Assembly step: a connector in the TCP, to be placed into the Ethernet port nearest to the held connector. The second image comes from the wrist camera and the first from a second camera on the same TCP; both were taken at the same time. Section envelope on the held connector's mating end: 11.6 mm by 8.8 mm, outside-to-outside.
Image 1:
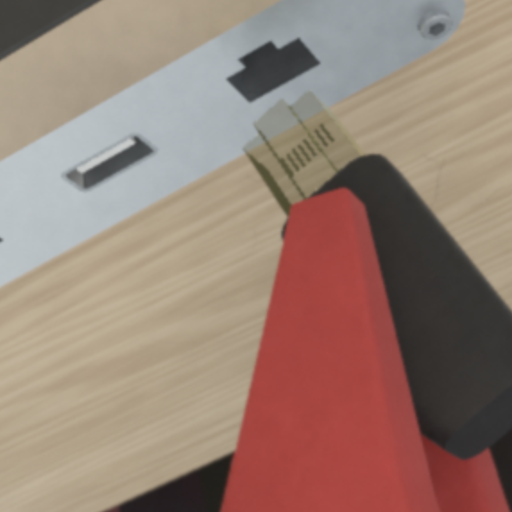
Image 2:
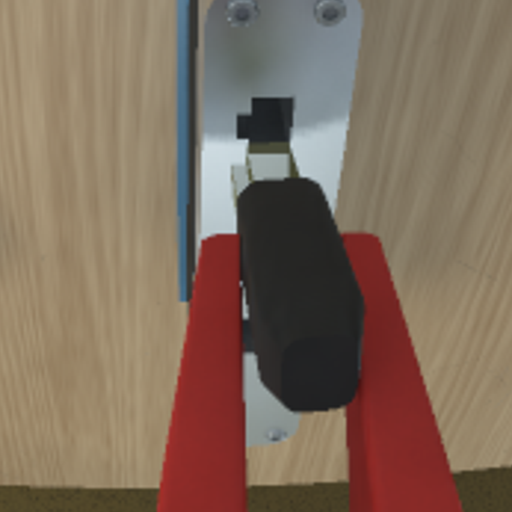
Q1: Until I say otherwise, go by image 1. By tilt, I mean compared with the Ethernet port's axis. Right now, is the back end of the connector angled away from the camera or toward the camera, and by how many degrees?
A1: Toward the camera, 4 degrees
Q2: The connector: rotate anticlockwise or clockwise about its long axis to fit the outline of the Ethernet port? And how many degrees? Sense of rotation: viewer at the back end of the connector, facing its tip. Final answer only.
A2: 2 degrees clockwise
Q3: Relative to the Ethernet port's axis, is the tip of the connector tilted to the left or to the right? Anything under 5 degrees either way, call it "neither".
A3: left
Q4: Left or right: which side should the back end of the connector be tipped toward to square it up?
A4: Left
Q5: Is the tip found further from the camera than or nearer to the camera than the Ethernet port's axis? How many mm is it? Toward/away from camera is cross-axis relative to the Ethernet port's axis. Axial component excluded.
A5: 2 mm nearer
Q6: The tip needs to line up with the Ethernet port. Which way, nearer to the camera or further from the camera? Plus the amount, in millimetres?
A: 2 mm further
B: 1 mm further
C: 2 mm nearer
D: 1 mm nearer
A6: A
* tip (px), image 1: (287, 128)
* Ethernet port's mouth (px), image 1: (273, 71)
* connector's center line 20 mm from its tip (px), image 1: (362, 233)
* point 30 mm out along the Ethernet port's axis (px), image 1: (330, 247)
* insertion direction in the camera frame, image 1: [-0.25, -0.70, 0.67]
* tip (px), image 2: (266, 175)
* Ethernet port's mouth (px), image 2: (271, 126)
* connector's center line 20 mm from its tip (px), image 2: (285, 245)
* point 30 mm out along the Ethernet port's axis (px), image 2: (294, 261)
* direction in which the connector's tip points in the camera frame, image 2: [-0.10, -0.38, 0.92]
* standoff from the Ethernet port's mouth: 12 mm
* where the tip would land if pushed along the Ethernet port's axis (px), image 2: (259, 126)
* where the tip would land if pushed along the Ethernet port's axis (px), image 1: (267, 63)
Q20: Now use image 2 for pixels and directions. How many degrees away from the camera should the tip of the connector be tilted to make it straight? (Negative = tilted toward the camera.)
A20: -14°
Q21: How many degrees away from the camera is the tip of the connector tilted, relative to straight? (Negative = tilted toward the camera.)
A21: 14°
